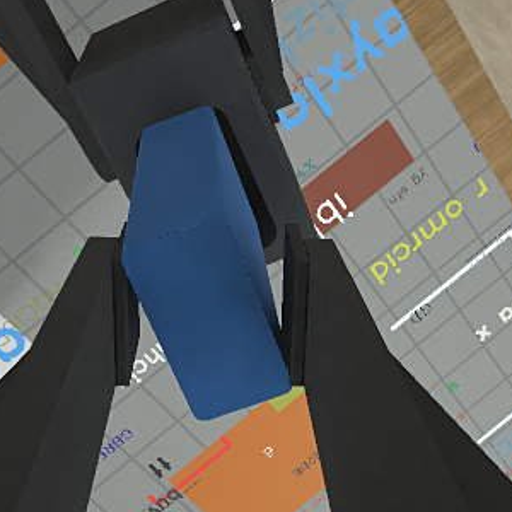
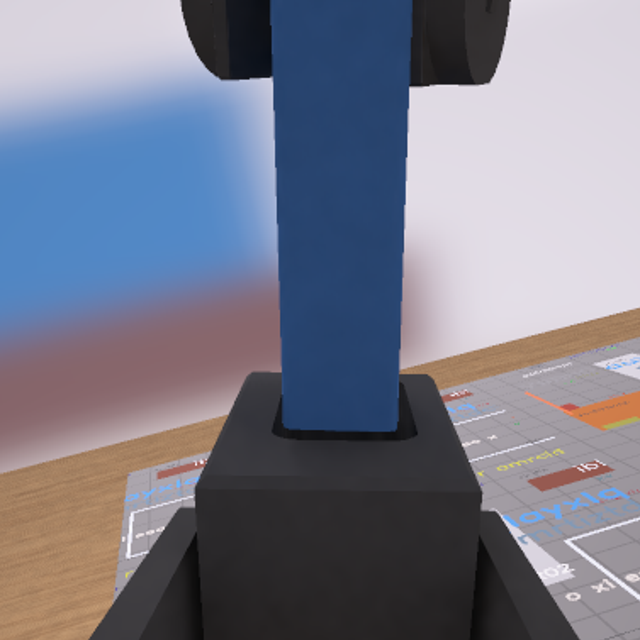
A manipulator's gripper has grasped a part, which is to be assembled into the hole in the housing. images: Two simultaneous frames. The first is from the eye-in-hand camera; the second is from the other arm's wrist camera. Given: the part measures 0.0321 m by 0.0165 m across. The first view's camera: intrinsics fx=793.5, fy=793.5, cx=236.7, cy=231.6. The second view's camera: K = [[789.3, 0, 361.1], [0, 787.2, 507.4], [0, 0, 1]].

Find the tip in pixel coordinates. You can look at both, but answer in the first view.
(201,182)

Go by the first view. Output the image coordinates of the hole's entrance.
(208,192)

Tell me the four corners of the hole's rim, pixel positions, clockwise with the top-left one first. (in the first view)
(128,139), (219,100), (282,241), (198,275)

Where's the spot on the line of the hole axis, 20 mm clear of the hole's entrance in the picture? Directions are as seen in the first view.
(211,229)

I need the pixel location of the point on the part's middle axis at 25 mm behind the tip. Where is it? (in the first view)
(204,225)

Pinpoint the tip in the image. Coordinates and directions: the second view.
(345,397)

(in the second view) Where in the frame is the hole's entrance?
(344,405)

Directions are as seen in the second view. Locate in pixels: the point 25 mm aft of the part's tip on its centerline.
(346,234)

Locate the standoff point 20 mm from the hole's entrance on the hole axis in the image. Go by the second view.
(346,281)

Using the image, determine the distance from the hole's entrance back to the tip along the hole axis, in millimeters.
2.4

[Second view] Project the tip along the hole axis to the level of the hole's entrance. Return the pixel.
(345,411)

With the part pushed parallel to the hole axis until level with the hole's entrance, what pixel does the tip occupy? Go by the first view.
(201,178)

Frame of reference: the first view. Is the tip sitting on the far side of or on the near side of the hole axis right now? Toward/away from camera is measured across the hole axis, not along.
near side

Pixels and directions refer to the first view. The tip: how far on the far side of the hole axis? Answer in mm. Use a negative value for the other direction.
-3.6

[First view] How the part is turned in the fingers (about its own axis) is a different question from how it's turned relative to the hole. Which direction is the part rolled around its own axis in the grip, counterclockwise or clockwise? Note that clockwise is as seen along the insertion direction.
counterclockwise

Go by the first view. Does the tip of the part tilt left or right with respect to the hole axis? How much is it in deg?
0.2° right

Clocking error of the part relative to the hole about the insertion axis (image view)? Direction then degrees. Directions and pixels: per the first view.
CW 3.2 deg

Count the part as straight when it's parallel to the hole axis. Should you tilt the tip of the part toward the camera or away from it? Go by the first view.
toward

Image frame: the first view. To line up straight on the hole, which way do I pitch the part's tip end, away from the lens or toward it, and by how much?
Toward the lens, 2.1°
